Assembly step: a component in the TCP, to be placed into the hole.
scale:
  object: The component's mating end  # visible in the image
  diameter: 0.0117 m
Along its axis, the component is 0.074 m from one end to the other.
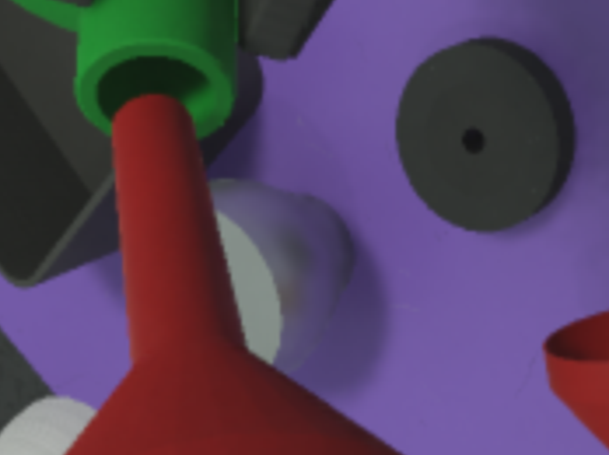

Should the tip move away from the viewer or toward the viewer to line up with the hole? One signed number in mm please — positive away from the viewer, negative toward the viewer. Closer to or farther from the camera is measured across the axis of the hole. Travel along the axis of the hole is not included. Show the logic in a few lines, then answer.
Tip at (152, 129), hole at (155, 97)
Gap along the axis ≈ 3.2 mm
Pushed straight in, it lands at (153, 106)
Its miss has a component of 9.1 px away from the viewer
Scale that way ≈ 5.89 px/mm
Offset = 9.1 / 5.89 = 1.5 mm
Answer: -1.5

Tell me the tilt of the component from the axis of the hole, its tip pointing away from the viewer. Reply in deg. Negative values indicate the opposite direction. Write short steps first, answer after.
Tip at (152, 129)
30 mm back along its center line: (183, 316)
If it were straight, that would be at (146, 357)
The difference has a component of 33.9 px toward the viewer
At about 5.07 px/mm, that's 33.9 / 5.07 = 6.7 mm
Its back end leans asin(6.7 / 30) = 13° that way, so its tip points away from the viewer
Answer: 13

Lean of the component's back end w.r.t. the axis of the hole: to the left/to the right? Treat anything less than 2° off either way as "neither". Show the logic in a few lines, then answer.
Tip at (152, 129)
30 mm back along its center line: (183, 316)
If it were straight, that would be at (146, 357)
The difference has a component of 34.6 px to the right
At about 9.75 px/mm, that's 34.6 / 9.75 = 3.5 mm
Its back end leans asin(3.5 / 30) = 7° that way, so its tip points to the left
Answer: right

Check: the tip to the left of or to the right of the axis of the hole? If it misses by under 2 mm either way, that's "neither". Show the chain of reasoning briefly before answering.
Tip at (152, 129), hole at (155, 97)
Gap along the axis ≈ 3.2 mm
Pushed straight in, it lands at (153, 106)
Its miss has a component of 2.0 px to the left
Scale that way ≈ 8.77 px/mm
Offset = 2.0 / 8.77 = 0.2 mm
Answer: neither

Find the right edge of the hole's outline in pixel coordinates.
(215, 100)

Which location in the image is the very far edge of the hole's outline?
(154, 136)

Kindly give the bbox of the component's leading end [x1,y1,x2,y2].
[111, 94, 193, 162]

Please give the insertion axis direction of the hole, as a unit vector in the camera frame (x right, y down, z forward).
[-0.01, -0.91, 0.42]

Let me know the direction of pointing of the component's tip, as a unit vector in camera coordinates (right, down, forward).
[-0.14, -0.79, 0.60]
